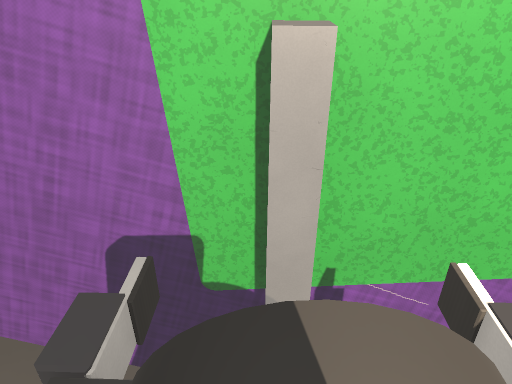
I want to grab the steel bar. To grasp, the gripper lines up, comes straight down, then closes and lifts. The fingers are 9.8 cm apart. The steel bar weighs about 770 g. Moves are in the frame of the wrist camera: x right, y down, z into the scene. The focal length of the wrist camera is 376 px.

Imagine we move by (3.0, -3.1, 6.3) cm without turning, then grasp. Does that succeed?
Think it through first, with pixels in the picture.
Open fingertips: (247, 188) and (440, 191)
Their height above the table: 1.7 cm
Way in: clear.
The fingers overlap it by 0.9 cm from their tips.
Width at the pads: 2.6 cm
Once gripped, the pads press on it head-on.
Weight: about 770 g
Center of mass: (293, 181), 0.2 cm horizontally from the middle of where it's gripped
The pads can hold that.
Answer: Yes.
